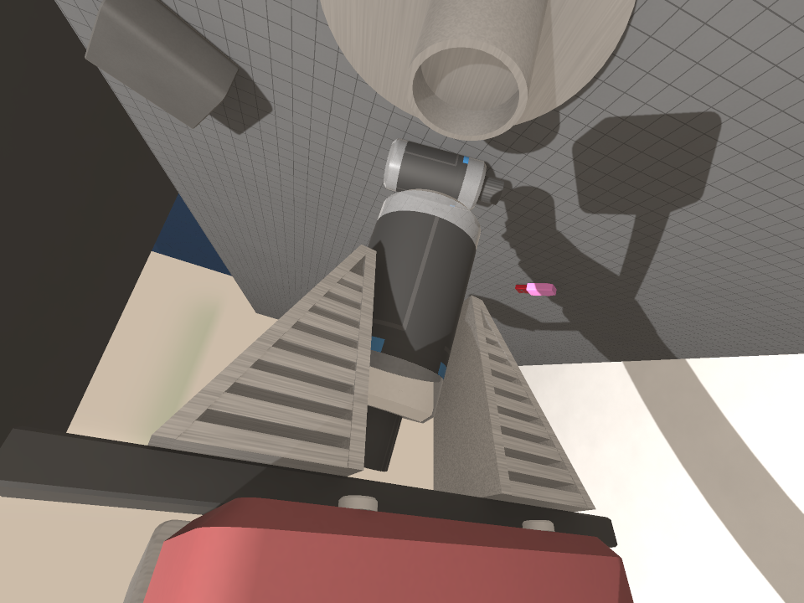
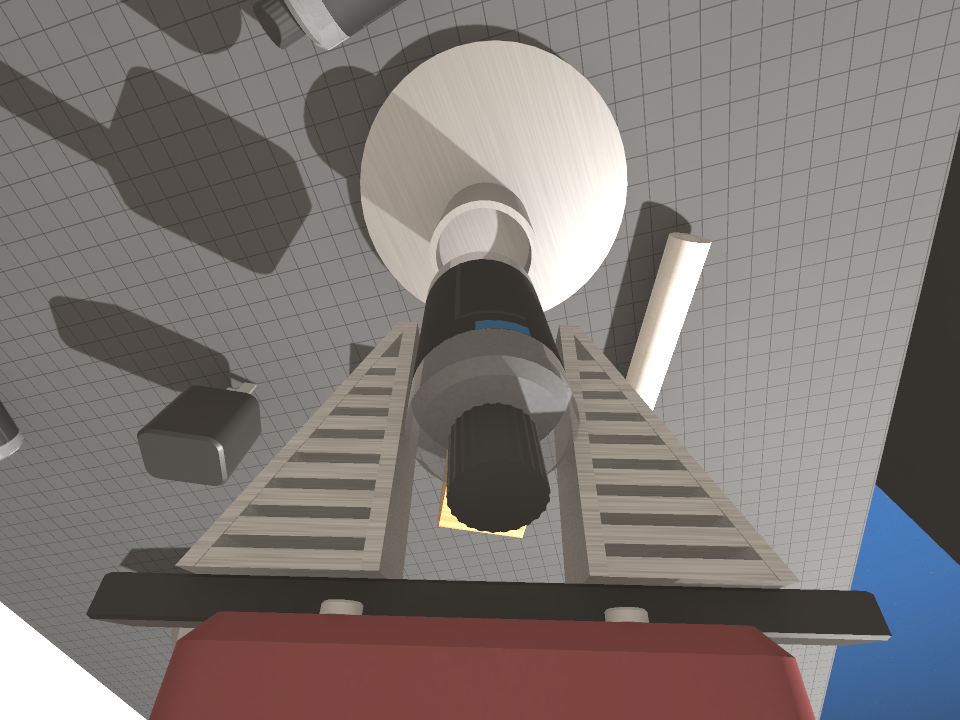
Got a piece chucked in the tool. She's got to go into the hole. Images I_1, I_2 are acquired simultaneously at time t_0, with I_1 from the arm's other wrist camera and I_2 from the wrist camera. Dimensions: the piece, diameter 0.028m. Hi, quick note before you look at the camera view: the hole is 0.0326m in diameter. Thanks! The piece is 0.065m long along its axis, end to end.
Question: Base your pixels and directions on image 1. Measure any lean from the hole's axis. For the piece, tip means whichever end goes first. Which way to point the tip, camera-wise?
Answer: Toward the camera.
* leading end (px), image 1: (432, 216)
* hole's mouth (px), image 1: (464, 97)
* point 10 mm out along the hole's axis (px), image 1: (457, 123)
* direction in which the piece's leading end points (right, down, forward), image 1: [0.28, -0.91, 0.31]
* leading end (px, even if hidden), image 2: (481, 301)
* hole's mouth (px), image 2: (483, 257)
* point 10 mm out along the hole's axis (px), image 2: (483, 266)
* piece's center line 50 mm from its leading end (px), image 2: (492, 425)
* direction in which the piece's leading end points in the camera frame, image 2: [-0.03, -0.51, 0.86]
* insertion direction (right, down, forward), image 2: [0.02, -0.48, 0.87]
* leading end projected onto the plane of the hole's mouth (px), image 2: (483, 256)
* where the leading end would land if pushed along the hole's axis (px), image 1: (463, 98)
